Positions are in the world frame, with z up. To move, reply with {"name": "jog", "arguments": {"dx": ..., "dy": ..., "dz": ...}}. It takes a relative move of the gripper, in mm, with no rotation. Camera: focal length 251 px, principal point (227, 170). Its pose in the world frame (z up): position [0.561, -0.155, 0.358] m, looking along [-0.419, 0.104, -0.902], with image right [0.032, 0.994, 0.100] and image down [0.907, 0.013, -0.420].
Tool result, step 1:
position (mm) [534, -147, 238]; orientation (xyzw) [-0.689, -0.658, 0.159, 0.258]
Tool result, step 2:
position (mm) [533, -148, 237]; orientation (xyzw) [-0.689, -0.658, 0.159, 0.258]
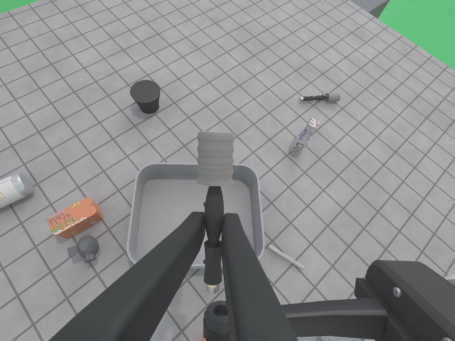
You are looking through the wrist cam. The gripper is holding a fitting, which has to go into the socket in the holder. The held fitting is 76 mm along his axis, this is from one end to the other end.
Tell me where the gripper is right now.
[533, -148, 237]
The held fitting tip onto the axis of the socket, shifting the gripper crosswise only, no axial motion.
{"name": "jog", "arguments": {"dx": 0, "dy": 4, "dz": 1}}
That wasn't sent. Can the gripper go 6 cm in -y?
{"name": "jog", "arguments": {"dx": 0, "dy": -60, "dz": 0}}
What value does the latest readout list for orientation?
[-0.689, -0.658, 0.159, 0.258]
